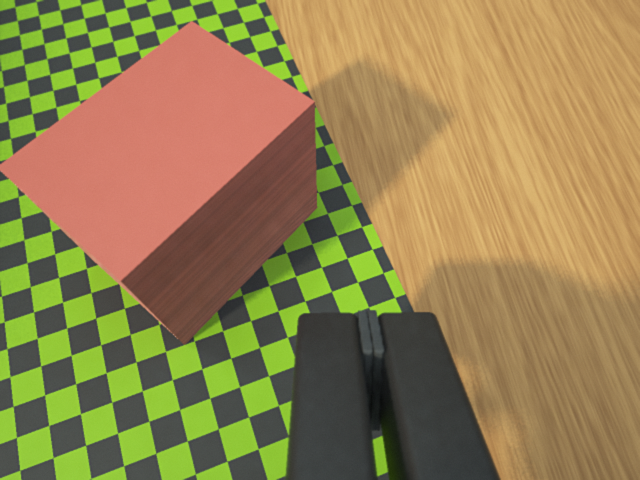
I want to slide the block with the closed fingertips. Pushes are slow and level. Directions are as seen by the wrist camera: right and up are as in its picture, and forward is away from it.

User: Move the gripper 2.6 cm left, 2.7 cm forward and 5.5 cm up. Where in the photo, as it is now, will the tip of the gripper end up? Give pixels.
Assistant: [266, 136]

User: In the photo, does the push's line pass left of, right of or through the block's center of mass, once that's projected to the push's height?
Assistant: Right of it

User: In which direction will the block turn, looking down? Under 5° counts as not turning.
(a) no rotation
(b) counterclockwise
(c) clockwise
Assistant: b

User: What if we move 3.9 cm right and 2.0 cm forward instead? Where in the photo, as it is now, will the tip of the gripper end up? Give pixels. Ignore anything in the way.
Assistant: [503, 332]

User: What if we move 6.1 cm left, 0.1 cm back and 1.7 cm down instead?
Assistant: [104, 419]

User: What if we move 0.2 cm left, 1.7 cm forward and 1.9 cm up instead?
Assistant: [352, 262]

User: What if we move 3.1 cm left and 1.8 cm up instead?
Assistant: [233, 269]

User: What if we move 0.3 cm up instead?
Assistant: [365, 334]
